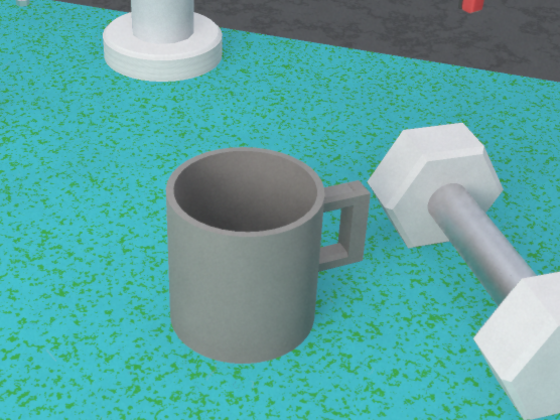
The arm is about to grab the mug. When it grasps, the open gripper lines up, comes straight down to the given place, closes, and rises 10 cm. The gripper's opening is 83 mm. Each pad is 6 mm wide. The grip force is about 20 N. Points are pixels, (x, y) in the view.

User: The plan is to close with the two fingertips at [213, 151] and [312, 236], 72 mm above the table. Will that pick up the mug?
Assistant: Yes
